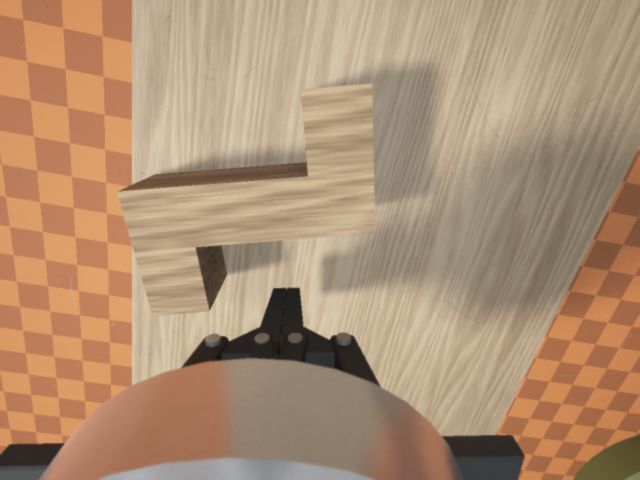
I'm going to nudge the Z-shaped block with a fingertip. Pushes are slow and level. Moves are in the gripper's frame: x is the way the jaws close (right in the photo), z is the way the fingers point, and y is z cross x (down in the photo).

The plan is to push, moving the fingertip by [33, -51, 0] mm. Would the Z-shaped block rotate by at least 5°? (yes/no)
yes
